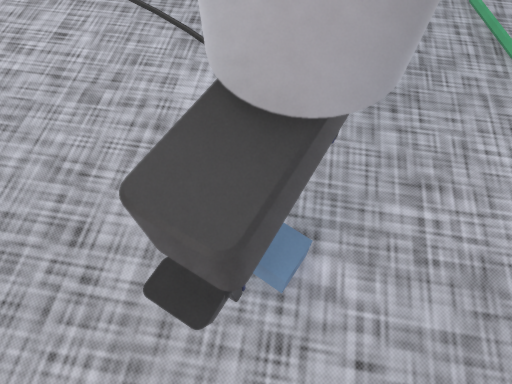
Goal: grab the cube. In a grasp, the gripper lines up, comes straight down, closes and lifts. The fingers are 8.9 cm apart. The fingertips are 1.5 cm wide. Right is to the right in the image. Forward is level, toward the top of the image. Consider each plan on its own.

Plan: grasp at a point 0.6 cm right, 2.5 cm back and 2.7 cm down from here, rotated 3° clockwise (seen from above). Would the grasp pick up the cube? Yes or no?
Yes

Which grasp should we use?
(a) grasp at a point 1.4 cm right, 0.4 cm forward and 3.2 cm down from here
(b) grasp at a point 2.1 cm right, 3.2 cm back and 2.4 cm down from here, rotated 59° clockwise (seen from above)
(a)

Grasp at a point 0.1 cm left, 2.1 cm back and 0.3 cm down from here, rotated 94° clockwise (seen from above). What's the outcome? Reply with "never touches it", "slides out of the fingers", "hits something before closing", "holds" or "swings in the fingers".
never touches it
